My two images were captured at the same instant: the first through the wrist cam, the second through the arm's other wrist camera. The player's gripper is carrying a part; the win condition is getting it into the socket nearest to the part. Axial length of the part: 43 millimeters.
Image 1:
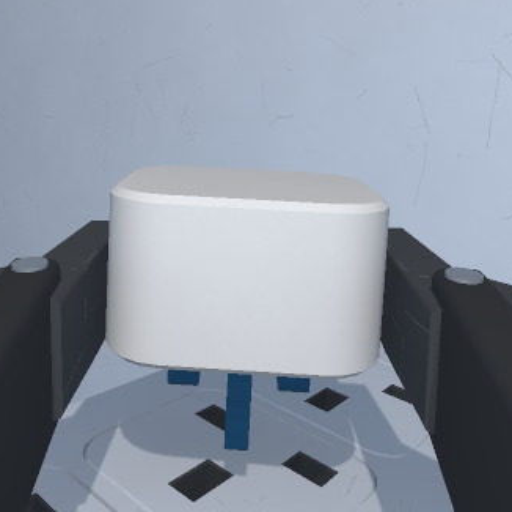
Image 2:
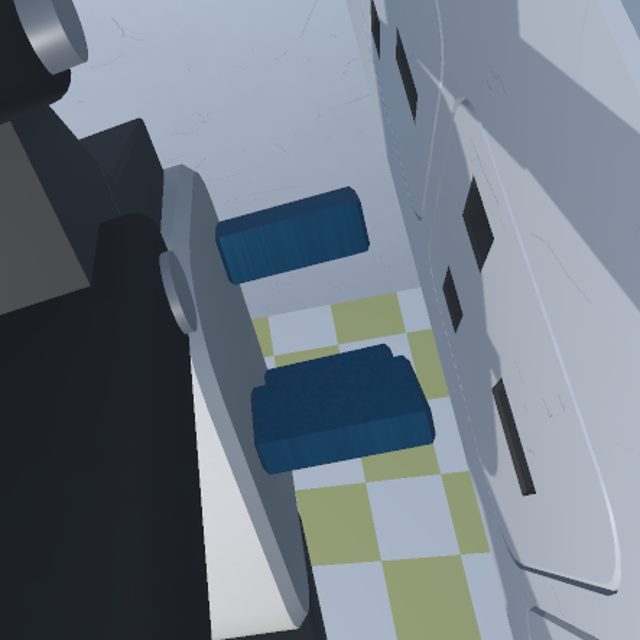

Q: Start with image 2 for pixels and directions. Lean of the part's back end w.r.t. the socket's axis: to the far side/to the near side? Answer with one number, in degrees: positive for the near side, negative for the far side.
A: 0.8

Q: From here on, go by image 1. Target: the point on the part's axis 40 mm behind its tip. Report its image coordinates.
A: (248, 197)

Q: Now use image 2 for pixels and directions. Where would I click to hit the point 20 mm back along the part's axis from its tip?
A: (216, 389)

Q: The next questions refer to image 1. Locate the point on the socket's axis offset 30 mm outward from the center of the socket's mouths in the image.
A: (245, 295)

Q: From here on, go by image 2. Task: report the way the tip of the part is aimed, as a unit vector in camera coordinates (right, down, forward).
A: [0.95, -0.26, -0.20]

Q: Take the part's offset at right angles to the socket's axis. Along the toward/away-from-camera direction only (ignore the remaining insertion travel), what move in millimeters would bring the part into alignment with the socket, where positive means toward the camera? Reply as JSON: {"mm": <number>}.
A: {"mm": 1.9}

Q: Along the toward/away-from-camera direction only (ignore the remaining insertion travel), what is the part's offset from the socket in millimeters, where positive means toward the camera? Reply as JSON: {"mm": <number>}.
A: {"mm": -1.9}

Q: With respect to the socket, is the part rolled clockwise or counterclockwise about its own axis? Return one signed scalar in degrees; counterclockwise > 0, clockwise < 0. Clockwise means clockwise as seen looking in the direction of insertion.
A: 38.7

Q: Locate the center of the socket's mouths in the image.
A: (489, 358)

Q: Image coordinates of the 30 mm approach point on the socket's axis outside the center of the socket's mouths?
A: (192, 401)

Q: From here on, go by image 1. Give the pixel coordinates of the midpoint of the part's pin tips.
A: (237, 411)

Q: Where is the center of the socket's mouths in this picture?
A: (229, 461)

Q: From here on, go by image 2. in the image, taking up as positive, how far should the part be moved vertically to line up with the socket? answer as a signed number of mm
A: -2.2 mm

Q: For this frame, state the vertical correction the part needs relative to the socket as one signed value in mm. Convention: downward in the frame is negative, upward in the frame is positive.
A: -2.2 mm

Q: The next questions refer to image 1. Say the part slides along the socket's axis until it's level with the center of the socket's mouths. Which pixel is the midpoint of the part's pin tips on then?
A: (233, 451)

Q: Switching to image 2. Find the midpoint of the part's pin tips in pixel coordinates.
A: (401, 348)

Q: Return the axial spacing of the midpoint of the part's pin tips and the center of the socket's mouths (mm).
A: 7.6 mm

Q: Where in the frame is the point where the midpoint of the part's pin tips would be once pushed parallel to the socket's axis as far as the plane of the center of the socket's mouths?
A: (479, 336)

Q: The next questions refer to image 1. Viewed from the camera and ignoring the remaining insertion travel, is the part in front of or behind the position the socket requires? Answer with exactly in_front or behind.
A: behind
